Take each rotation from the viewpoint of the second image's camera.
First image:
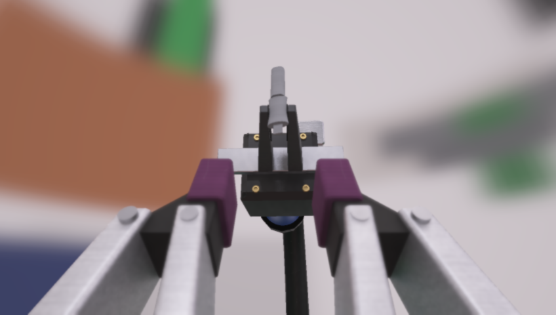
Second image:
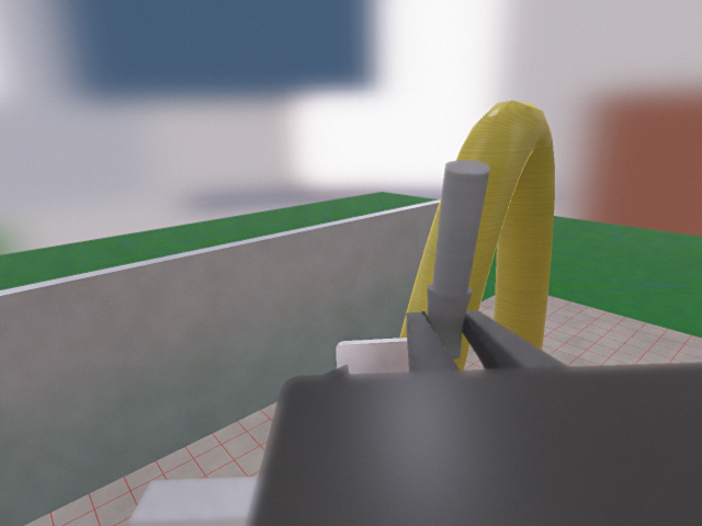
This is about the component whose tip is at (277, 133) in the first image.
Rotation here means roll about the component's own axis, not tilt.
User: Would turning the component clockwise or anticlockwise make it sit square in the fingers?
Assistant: anticlockwise
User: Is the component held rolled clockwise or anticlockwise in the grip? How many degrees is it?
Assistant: 10° clockwise
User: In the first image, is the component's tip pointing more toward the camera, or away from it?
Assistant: toward
